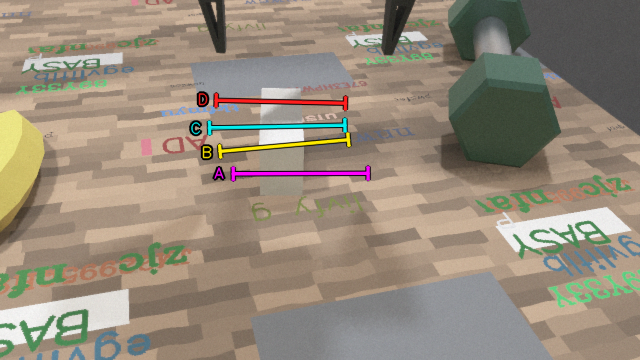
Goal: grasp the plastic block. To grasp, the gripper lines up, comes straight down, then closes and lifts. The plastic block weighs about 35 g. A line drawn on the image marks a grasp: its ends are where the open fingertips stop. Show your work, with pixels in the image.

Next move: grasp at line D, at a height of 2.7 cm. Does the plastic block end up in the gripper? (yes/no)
Open fingertips: (216, 100) and (345, 103)
Way in: clear.
The fingers overlap it by 0.4 cm from their tips.
Width at the pads: 2.1 cm
Once gripped, the pads press on it head-on.
Weight: about 35 g
Center of mass: (281, 139), 2.2 cm horizontally from the middle of where it's gripped
The pads can hold that.
Answer: yes
